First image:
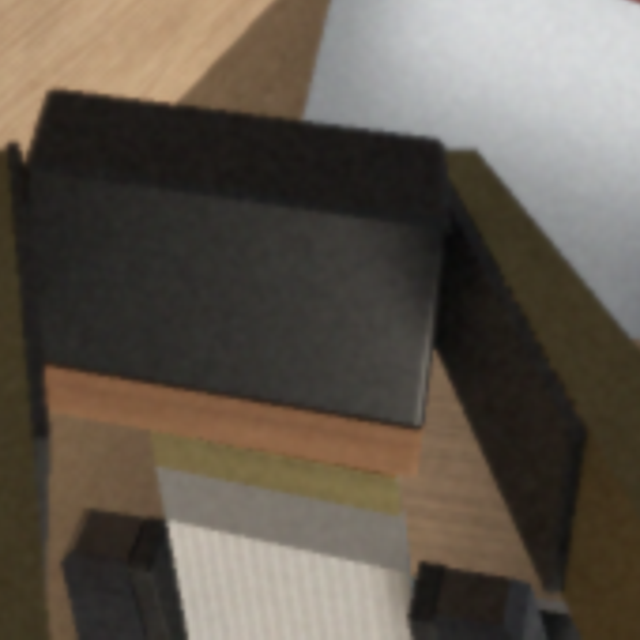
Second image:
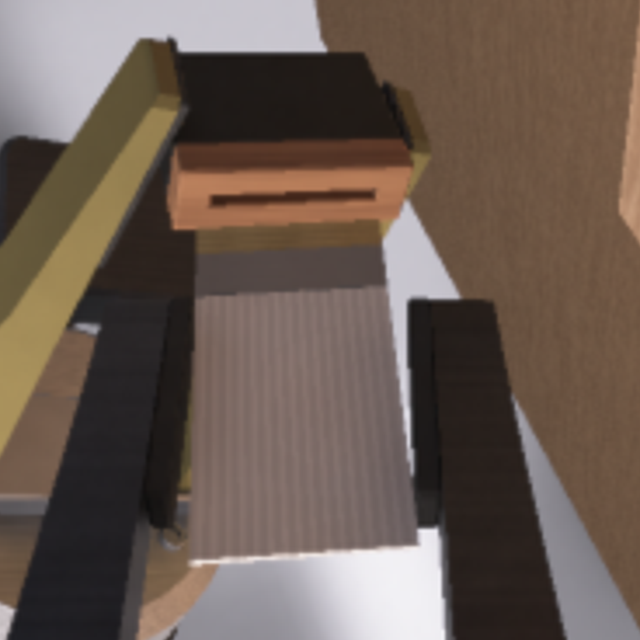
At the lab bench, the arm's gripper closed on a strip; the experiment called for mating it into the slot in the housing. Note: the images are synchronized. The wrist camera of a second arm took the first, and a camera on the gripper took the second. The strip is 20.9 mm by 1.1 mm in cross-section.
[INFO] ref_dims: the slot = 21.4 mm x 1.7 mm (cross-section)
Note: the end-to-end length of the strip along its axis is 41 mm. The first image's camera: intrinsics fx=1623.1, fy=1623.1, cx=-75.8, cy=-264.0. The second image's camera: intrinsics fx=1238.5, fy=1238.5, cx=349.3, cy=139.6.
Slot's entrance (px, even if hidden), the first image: (220, 395)
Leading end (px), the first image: (269, 448)
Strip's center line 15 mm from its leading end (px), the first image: (291, 585)
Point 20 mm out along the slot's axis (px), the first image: (209, 575)
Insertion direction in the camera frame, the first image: [-0.03, -0.91, -0.40]
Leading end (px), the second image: (288, 226)
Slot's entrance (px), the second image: (295, 198)
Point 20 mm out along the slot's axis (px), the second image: (335, 319)
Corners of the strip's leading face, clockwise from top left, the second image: (196, 228), (379, 218), (379, 225), (197, 235)
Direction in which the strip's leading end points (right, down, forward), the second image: [-0.07, -0.68, 0.73]
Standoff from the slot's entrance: 10 mm
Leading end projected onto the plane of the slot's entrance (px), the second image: (270, 167)
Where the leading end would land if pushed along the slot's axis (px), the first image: (277, 355)

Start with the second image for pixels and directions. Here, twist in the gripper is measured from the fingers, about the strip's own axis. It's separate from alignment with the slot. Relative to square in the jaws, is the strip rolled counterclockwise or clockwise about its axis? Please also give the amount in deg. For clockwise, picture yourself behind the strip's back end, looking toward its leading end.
0.0 deg

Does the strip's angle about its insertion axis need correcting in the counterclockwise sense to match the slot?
No.

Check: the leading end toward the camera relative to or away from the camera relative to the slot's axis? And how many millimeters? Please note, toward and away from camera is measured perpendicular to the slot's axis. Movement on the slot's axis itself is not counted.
6 mm toward

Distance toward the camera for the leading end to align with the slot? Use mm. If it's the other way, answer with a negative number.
-6

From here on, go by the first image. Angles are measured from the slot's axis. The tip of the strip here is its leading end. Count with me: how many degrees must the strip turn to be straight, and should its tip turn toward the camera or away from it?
2.6 degrees, toward the camera.

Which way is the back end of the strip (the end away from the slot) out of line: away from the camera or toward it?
Toward it
